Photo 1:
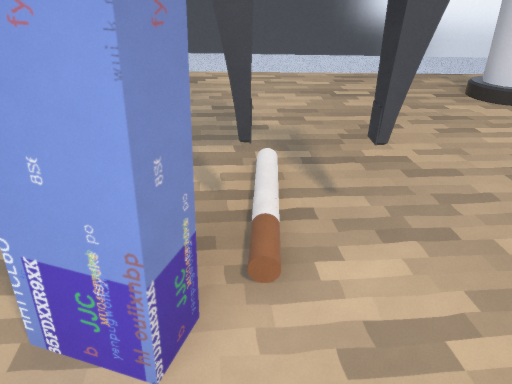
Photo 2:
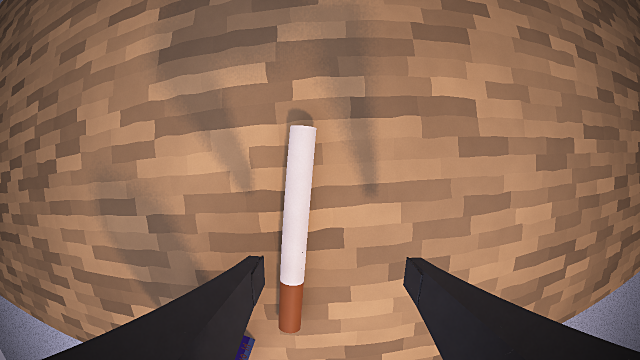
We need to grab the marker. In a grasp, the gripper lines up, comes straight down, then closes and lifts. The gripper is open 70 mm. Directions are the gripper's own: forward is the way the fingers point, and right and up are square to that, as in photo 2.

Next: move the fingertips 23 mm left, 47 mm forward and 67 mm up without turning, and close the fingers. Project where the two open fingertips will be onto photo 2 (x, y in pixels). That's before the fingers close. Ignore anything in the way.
(244, 137) and (353, 139)

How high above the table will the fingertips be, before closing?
4 mm

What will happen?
It's held firmly, and lifts cleanly.
